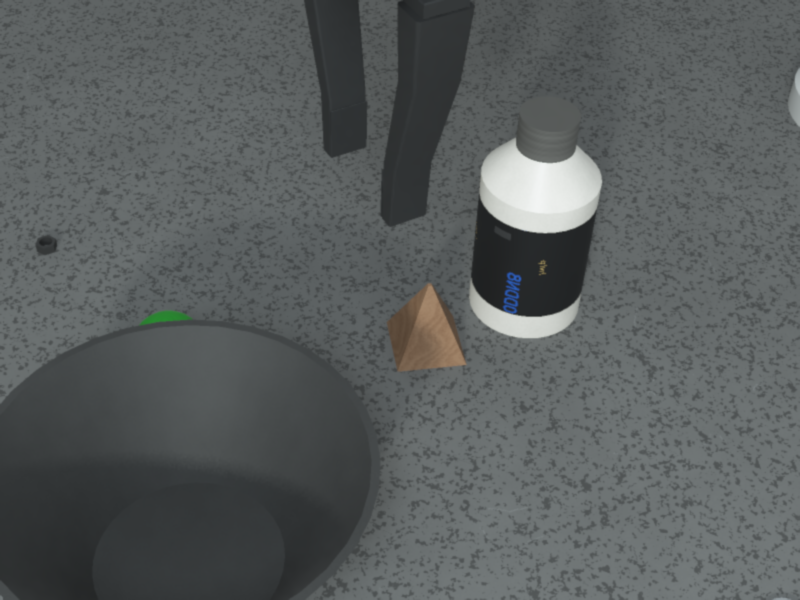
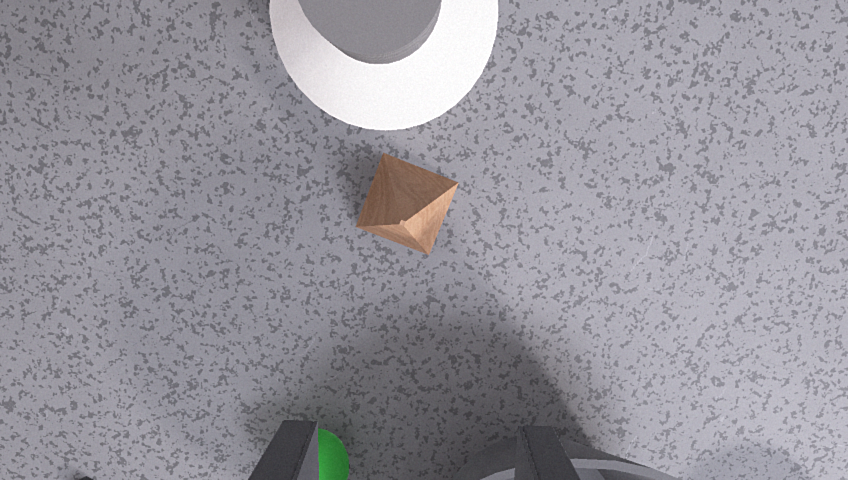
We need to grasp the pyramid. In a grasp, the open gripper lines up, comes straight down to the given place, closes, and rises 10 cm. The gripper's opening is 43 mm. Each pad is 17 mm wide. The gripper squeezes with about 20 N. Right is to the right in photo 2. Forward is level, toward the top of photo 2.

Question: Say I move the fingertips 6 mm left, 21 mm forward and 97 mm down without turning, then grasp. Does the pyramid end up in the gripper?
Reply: No

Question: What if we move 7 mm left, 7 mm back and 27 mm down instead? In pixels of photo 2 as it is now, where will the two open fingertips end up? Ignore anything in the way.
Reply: (312, 416) and (470, 420)

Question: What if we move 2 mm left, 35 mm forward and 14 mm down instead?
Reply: (314, 282) and (500, 287)
